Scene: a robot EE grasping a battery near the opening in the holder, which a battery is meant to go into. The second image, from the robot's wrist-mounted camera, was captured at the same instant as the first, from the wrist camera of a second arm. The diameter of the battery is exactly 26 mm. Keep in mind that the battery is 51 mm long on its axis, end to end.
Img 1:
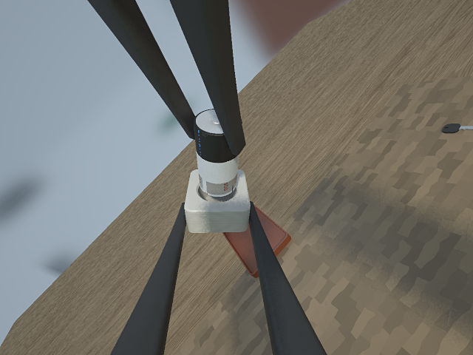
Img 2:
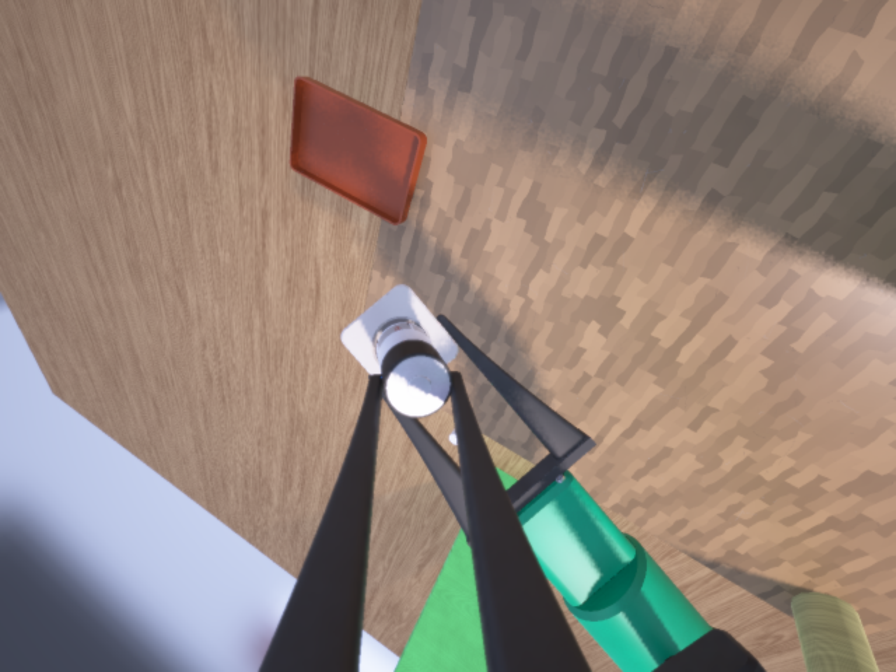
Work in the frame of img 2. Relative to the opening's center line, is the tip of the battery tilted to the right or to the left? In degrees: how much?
Left, 7°
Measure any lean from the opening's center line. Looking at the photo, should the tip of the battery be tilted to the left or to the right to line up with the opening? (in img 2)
To the right.
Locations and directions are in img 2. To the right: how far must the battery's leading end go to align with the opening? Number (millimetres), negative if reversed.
-0.9
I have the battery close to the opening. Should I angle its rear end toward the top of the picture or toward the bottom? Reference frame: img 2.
Top
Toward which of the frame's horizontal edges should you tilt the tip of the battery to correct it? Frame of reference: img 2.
Toward the bottom edge
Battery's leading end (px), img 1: (218, 182)
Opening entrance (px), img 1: (217, 188)
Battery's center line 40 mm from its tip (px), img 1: (218, 135)
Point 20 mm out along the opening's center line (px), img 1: (217, 164)
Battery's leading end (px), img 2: (403, 348)
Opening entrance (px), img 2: (401, 346)
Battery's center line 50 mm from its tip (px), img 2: (419, 386)
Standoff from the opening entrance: 5.7 mm
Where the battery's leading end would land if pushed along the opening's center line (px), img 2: (403, 346)
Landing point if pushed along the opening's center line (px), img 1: (218, 188)
